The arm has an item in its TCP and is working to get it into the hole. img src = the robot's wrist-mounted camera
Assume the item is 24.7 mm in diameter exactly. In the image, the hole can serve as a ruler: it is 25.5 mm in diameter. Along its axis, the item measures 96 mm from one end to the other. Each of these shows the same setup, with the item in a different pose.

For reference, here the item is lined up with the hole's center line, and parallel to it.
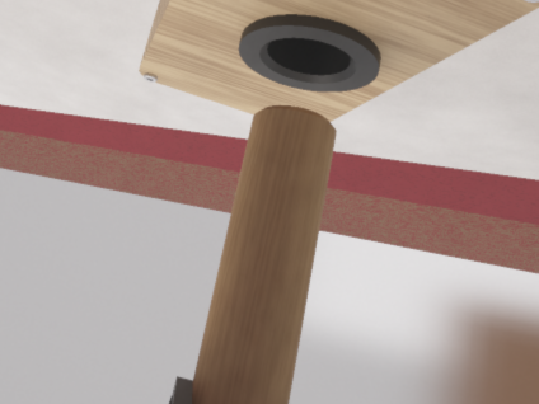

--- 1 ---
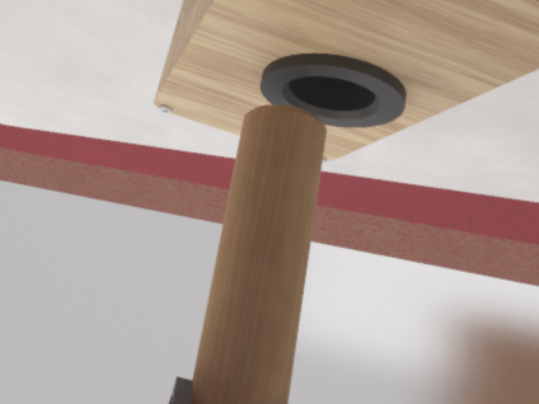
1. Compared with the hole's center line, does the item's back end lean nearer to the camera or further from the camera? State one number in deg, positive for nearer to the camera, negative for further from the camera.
0
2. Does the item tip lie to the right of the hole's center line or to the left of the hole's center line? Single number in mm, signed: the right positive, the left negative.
-11.7
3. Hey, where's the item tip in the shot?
(285, 118)
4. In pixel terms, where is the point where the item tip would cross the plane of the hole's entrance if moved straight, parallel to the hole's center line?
(291, 92)
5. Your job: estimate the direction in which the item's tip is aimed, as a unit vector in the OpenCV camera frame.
[0.20, -0.92, 0.33]
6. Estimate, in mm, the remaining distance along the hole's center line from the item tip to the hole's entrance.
8.8 mm

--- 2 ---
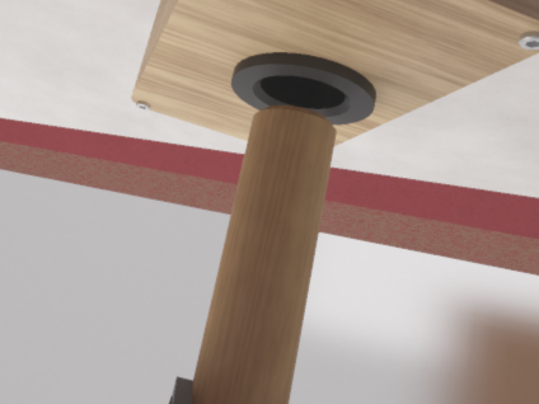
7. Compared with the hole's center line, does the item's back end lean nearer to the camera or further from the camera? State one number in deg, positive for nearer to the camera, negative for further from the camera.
0
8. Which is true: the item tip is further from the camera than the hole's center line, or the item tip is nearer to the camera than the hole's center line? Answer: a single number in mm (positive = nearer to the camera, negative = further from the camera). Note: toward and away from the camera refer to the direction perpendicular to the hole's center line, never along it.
0.0
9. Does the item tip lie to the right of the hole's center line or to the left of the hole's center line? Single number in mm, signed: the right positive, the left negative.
-0.3
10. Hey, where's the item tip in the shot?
(295, 119)
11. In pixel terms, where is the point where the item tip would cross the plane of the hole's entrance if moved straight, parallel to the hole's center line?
(299, 97)
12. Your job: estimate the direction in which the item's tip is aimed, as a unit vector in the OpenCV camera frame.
[0.23, -0.92, 0.32]
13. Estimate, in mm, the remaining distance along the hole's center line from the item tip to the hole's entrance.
7.2 mm

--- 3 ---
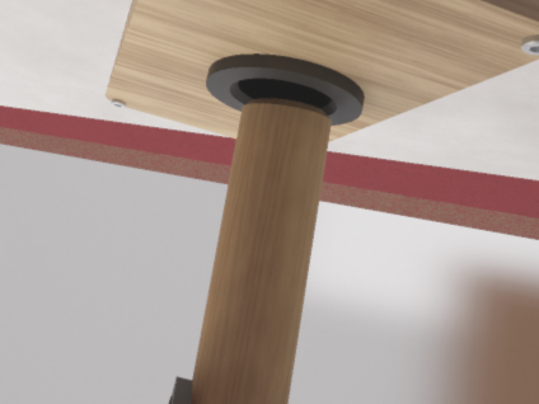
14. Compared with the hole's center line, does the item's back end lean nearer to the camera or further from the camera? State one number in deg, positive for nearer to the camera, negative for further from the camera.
-6
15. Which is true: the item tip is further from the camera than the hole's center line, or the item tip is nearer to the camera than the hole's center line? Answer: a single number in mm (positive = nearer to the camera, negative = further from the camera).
-2.4
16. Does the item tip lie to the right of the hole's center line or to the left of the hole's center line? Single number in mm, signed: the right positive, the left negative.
1.9
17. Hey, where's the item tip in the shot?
(287, 108)
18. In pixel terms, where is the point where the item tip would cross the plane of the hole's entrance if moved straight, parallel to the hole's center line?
(288, 103)
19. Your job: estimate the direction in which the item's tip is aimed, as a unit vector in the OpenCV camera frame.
[0.19, -0.97, 0.18]
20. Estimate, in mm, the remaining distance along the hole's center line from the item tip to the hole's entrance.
1.5 mm

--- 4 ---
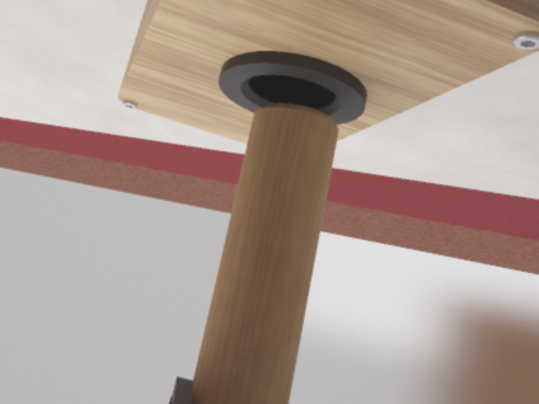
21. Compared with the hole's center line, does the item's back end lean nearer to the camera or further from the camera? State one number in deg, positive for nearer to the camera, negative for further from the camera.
-2
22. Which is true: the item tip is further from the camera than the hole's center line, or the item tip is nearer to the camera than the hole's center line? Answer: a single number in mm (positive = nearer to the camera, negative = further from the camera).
-1.0
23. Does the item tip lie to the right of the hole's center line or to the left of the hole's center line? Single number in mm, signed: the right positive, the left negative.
3.1
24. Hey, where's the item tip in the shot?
(297, 116)
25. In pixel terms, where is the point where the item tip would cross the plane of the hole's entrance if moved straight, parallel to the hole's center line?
(300, 100)
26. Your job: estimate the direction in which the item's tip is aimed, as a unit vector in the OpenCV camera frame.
[0.23, -0.93, 0.28]
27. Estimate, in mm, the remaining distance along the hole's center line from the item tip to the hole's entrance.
5.0 mm

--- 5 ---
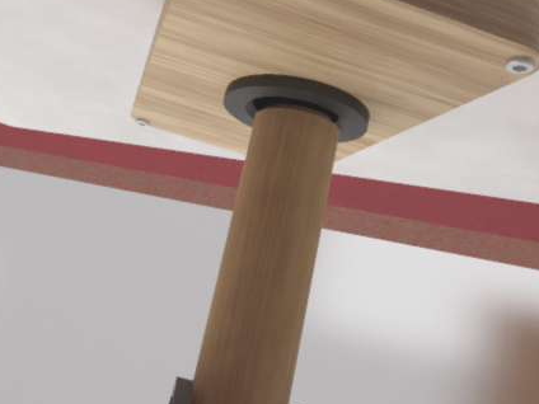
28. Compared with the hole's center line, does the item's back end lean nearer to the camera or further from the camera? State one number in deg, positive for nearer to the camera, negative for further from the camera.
-1
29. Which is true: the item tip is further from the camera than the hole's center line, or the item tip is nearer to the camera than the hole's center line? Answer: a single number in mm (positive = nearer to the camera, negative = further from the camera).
2.0
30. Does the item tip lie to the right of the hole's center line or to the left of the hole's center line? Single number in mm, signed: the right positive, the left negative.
1.4
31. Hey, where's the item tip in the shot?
(298, 118)
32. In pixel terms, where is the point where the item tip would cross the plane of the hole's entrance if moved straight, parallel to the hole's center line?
(298, 116)
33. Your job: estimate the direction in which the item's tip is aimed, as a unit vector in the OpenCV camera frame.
[0.24, -0.93, 0.29]
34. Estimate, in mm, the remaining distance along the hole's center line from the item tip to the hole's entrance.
0.8 mm

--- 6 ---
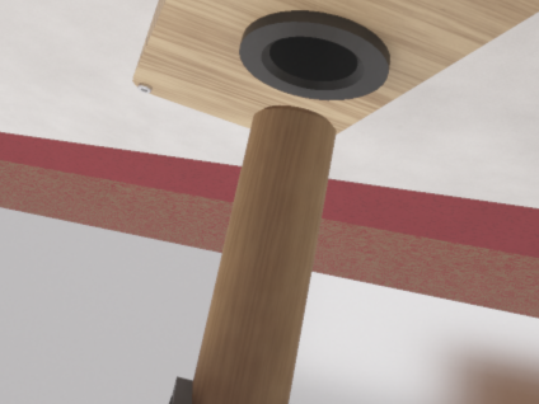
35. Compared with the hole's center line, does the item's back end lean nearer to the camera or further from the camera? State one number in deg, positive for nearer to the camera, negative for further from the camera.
-4
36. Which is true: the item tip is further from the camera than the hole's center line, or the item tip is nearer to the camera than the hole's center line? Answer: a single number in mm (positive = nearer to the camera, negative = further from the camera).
-9.8
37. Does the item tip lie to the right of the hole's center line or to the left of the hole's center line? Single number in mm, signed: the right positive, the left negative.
-1.5
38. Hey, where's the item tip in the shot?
(295, 119)
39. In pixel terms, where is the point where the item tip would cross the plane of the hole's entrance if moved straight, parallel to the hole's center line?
(303, 80)
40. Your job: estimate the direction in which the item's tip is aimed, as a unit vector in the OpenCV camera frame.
[0.23, -0.92, 0.32]
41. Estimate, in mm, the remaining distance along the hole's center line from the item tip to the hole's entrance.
13.3 mm

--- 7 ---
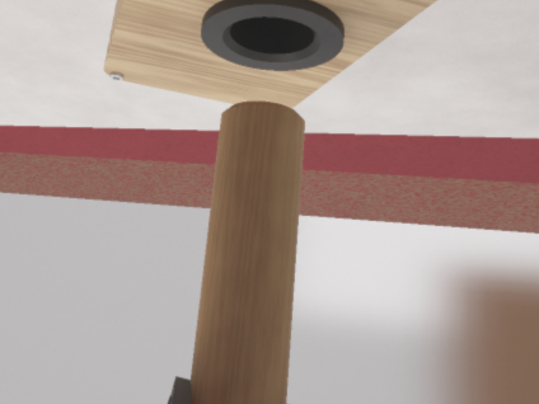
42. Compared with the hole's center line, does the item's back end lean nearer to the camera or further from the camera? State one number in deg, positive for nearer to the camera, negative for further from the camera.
0
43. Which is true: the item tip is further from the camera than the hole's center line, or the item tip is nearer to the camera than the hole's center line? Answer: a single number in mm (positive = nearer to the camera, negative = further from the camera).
-3.6
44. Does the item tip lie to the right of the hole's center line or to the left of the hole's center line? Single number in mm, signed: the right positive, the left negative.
-0.3
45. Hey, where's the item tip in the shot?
(263, 113)
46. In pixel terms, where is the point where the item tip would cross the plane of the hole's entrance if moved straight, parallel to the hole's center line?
(269, 46)
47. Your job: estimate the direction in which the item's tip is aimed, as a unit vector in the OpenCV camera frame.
[0.11, -0.94, 0.32]
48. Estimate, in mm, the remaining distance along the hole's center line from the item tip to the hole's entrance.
22.0 mm
